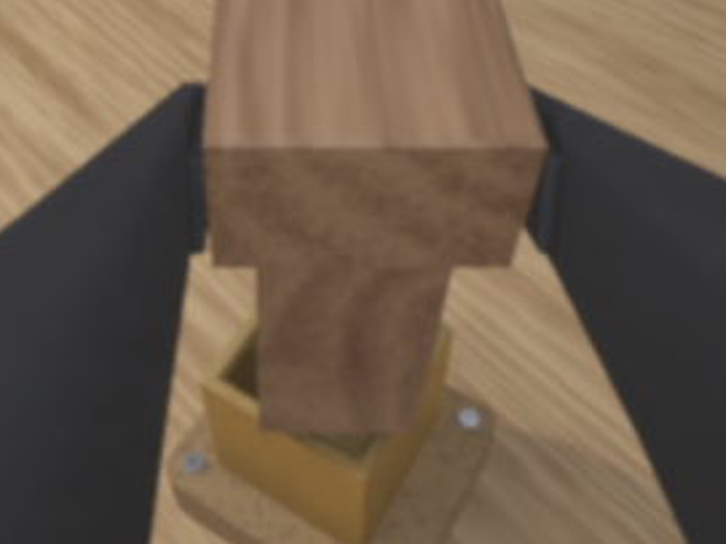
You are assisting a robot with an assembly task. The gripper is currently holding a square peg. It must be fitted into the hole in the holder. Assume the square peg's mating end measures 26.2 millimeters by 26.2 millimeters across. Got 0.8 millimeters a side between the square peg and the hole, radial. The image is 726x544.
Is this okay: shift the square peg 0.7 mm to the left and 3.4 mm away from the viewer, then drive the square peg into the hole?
No. Swing the square peg's top 4° to the left, pivoting on its lower end. Turn it 34° clockwise, as seen from its top. Then make that move, and slide it straight in.

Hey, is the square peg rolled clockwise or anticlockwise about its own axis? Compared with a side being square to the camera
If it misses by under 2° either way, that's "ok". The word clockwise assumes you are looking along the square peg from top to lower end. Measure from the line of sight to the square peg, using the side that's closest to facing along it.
Anticlockwise
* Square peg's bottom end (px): (332, 364)
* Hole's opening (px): (328, 354)
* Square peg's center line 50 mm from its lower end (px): (350, 172)
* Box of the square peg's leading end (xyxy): [258, 303, 414, 433]
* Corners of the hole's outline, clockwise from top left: (304, 269), (430, 332), (356, 455), (223, 377)
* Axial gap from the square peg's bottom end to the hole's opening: 2.5 mm
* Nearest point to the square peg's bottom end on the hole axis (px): (328, 347)
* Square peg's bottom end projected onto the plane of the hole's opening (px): (332, 371)
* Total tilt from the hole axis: 4°
